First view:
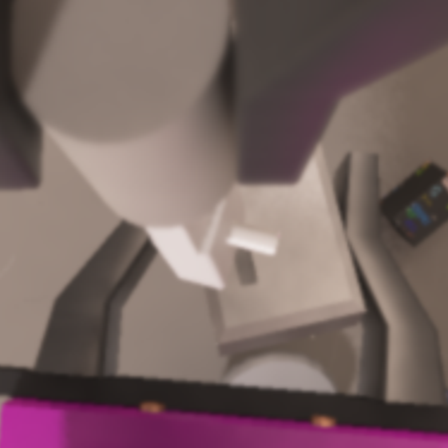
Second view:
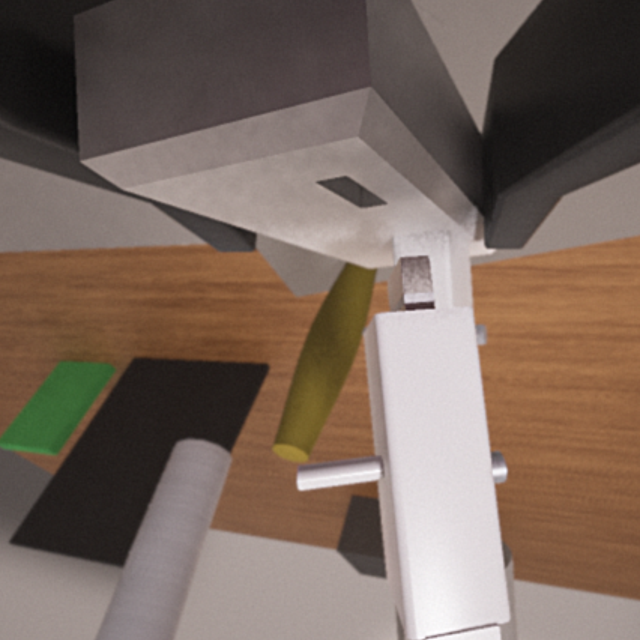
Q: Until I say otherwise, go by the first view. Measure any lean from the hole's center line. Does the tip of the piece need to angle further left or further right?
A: Further left

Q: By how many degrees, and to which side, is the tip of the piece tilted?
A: 4° to the right

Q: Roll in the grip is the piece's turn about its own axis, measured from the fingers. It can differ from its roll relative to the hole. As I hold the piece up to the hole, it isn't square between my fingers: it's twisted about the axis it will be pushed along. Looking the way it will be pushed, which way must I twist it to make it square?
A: Counterclockwise

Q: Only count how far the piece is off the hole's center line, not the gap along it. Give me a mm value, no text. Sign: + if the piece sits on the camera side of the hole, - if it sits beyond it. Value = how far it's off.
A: 0.8

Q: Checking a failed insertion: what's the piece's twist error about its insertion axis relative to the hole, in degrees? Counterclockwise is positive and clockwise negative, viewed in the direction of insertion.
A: -29°

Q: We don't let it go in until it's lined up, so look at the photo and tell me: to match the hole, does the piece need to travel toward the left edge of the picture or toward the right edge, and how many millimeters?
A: Toward the right edge, 5.2 mm

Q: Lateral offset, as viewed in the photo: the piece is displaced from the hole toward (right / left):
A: Left

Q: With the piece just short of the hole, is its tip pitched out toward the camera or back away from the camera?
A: Back away from the camera
